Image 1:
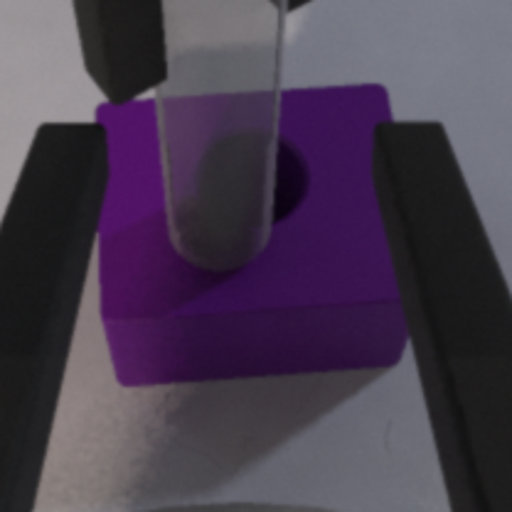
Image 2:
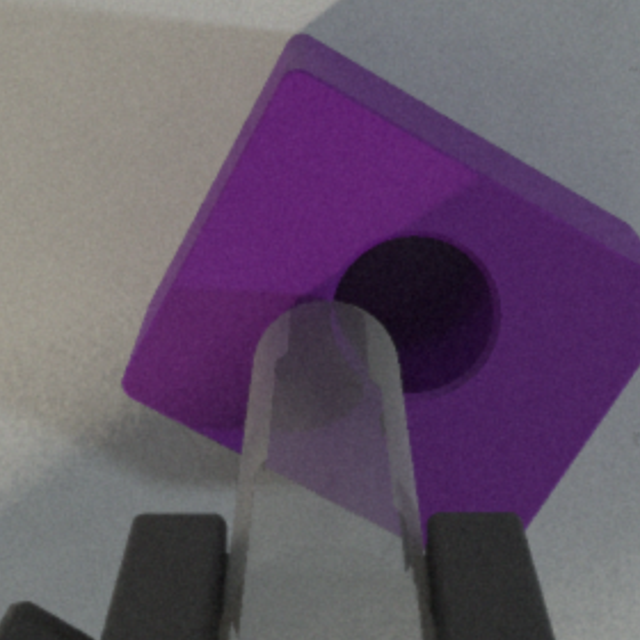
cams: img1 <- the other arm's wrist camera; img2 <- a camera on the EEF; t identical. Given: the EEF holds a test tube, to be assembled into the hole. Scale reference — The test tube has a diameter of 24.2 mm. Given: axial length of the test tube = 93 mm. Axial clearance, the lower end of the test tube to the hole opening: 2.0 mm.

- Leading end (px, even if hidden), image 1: (219, 226)
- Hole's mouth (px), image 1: (249, 176)
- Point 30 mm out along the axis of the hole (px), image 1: (252, 108)
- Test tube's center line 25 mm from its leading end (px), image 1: (218, 172)
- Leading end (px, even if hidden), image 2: (325, 369)
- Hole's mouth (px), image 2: (412, 318)
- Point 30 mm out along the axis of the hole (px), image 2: (423, 379)
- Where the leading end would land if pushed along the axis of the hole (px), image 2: (325, 365)
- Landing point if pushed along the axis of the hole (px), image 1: (219, 230)

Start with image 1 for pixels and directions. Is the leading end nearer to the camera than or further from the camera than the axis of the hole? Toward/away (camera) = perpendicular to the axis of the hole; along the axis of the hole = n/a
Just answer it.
Nearer

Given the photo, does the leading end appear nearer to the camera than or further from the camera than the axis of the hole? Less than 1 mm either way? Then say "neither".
Nearer

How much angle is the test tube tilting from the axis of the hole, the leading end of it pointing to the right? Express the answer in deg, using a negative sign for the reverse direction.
0.0
